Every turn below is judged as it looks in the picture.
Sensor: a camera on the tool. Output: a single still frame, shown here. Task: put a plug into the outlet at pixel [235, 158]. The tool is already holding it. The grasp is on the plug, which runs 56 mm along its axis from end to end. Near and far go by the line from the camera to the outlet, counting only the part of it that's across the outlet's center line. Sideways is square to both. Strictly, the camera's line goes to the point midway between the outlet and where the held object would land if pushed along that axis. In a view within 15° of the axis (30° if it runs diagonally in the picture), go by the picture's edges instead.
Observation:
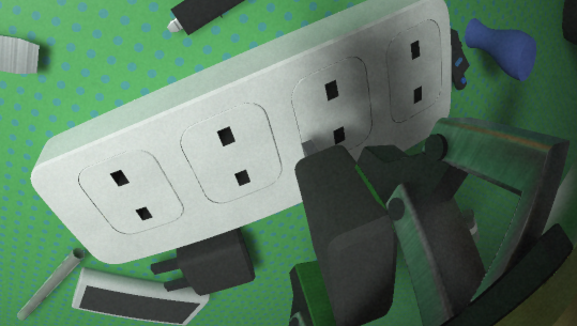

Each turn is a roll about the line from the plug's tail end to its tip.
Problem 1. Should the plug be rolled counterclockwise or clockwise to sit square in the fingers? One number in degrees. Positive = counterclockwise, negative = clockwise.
-30
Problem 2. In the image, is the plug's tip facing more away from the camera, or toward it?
away
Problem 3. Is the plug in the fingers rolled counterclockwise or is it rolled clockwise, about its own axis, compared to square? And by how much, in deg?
counterclockwise, 30°
